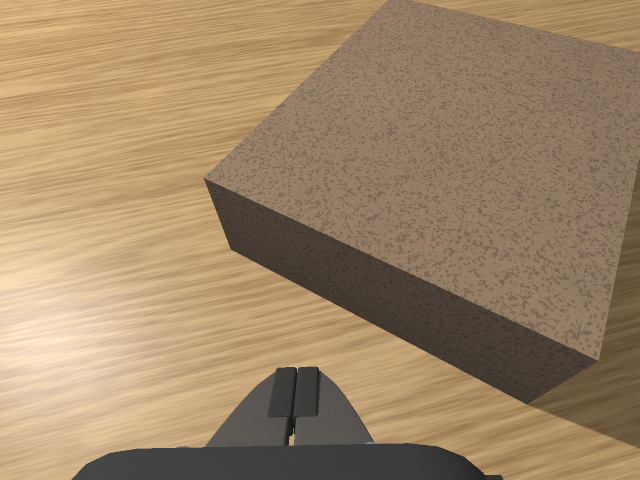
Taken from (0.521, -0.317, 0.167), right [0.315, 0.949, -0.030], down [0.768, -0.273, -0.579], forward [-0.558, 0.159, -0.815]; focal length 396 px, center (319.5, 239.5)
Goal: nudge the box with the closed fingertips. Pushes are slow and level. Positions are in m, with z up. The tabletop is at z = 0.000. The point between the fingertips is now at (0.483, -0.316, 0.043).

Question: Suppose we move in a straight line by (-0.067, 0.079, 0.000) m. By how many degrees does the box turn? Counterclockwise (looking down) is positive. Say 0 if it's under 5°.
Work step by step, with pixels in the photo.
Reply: The push goes from (297, 376) to (429, 168).
In the photo, it goes mostly up.
The center of mass is at (444, 153). Projected to the push's height, it's at (452, 126).
The push's line passes through the center of mass.
Pushing up, through the center of mass, slides it with almost no turn.
Answer: 0

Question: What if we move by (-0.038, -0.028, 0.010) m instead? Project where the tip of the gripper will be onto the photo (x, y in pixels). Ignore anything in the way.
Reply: (180, 285)

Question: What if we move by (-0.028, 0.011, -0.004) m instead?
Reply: (306, 295)
